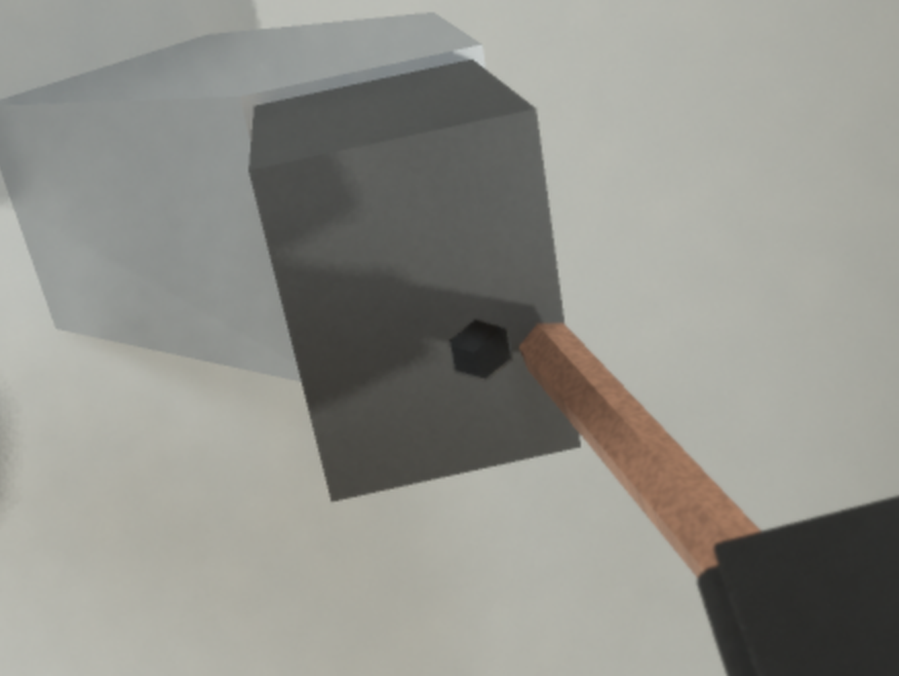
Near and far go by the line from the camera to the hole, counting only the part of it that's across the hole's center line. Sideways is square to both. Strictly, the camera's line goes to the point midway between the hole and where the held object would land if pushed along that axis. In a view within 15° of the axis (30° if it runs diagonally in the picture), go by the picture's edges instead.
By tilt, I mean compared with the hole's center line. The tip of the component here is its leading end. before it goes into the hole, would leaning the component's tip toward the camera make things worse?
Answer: yes

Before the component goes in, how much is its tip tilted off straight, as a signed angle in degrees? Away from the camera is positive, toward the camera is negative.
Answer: -10°

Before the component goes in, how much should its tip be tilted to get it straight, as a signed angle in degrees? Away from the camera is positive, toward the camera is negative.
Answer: +10°

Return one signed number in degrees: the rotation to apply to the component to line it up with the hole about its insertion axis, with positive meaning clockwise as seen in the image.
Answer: 13

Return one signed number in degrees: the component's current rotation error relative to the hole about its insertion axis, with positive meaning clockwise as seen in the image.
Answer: -13

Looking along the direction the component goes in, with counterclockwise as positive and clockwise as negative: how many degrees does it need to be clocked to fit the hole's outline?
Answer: -13°

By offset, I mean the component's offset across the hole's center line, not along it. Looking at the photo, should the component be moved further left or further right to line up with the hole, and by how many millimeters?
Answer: Further left, 6 mm

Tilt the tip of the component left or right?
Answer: Right

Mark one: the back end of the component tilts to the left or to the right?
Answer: right
